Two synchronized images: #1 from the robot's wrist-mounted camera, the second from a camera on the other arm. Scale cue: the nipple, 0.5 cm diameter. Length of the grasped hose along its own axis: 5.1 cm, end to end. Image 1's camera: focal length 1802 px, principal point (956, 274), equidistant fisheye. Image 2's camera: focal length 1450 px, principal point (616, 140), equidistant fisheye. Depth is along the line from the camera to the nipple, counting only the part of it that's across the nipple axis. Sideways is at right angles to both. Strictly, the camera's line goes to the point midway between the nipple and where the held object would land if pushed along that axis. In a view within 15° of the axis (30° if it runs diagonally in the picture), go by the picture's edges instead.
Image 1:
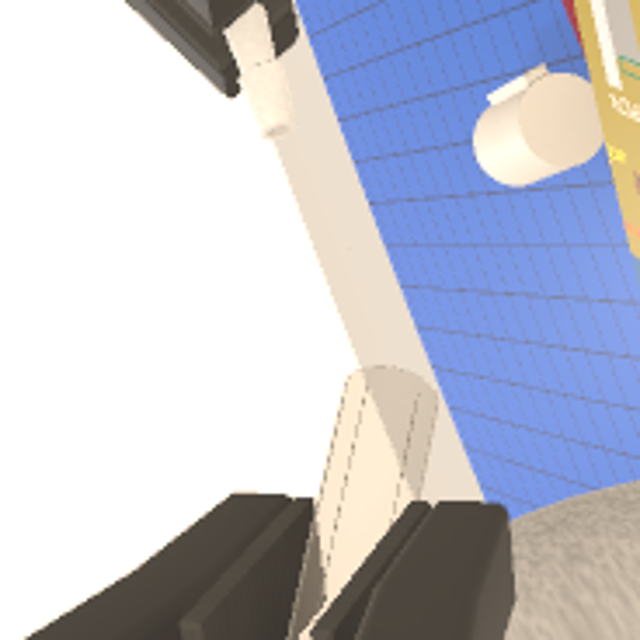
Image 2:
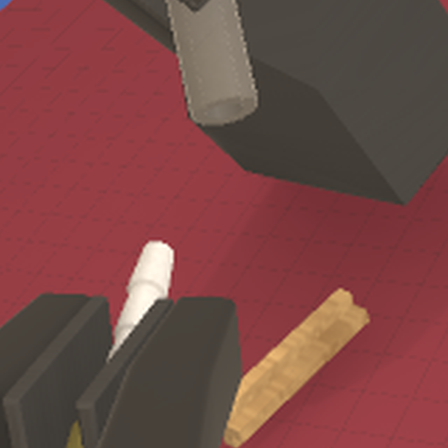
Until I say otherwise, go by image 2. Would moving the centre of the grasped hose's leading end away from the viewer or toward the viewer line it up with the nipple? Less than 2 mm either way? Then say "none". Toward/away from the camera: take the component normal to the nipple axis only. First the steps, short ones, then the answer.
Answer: Image 2: leading end at (225, 111), nipple at (159, 252)
Image 1: leading end at (392, 391), nipple at (279, 130)
Let g be the gap along the axis, d the offset away from image 2's camera, and s the offset to the right in image 2
s ≈ 3.0 mm
In image 2 it looks 21.7 mm out along the axis: 0.75 g - 0.66 d + 0.01 s = 21.7
In image 1 it looks 2.1 mm across the axis (right is positive): 0.94 d + 0.34 s = 2.1
Solving: g = 29.9 mm, d = 1.1 mm
Answer: none

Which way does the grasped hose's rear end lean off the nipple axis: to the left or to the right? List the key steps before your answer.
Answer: Leading end at (225, 111)
10 mm back along its center line: (211, 48)
If it were straight, that would be at (238, 66)
The difference has a component of 32.1 px to the left
At about 6.84 px/mm, that's 32.1 / 6.84 = 4.7 mm
Its rear end leans asin(4.7 / 10) = 28° that way, so its leading end points to the right
Answer: Left

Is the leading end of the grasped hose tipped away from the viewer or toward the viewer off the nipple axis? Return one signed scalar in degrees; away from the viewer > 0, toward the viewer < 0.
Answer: 22

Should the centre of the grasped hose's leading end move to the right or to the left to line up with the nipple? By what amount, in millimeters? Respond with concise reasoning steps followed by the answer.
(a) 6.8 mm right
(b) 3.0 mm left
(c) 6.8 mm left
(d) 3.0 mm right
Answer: Leading end at (225, 111), nipple at (159, 252)
Gap along the axis ≈ 29.8 mm
Pushed straight on, it lands at (179, 265)
Its miss has a component of 23.5 px to the right
Scale that way ≈ 7.87 px/mm
Offset = 23.5 / 7.87 = 3.0 mm
Answer: b
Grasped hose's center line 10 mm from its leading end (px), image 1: (373, 477)
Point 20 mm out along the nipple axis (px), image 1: (338, 304)
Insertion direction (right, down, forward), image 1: [-0.41, -0.89, 0.19]
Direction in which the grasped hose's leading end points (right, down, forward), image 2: [0.30, 0.91, -0.28]
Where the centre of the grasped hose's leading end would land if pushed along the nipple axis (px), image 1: (301, 132)

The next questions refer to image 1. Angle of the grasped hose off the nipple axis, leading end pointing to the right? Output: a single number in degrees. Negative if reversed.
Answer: 28

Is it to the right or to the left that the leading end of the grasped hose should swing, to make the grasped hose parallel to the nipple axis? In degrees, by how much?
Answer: 28° left
